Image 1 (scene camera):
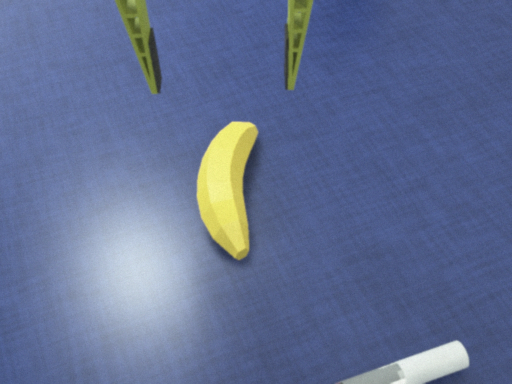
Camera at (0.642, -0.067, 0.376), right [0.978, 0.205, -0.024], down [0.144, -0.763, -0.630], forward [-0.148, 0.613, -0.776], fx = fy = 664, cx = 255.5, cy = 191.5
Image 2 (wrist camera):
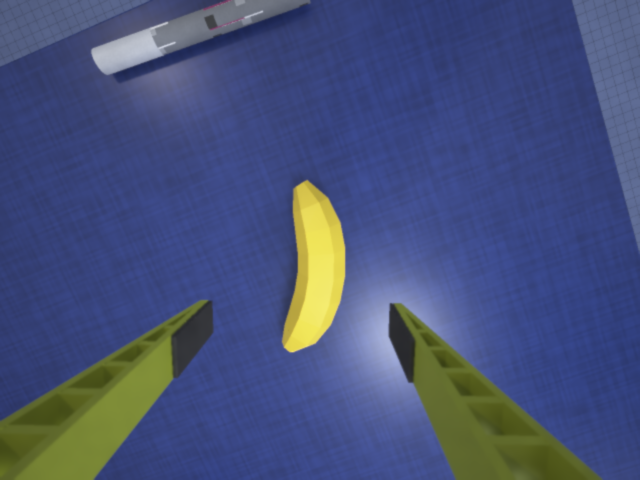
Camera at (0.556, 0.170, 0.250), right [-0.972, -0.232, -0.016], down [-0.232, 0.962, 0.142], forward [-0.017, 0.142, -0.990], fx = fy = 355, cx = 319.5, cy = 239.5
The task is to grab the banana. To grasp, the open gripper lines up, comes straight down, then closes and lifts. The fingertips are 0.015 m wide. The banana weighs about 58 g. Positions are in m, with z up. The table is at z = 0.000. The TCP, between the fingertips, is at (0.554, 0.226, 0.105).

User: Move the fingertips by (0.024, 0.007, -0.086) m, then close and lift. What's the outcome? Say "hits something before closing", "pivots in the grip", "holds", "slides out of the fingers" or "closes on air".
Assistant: hits something before closing

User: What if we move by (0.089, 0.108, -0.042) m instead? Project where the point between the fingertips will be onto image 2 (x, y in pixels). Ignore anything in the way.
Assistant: (114, 429)

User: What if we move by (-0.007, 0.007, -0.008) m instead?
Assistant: (312, 328)

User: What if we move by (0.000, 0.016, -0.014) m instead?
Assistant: (295, 338)

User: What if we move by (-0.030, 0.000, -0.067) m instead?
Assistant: (356, 289)
